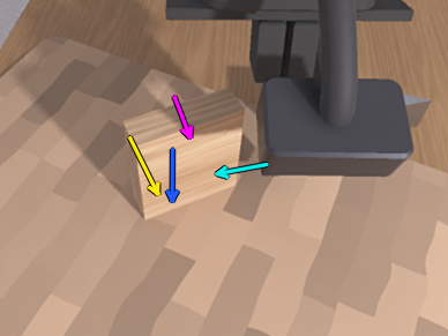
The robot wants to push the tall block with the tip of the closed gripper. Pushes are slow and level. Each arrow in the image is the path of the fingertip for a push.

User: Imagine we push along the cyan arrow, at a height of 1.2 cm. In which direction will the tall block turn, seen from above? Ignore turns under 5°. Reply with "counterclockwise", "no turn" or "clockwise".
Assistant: no turn
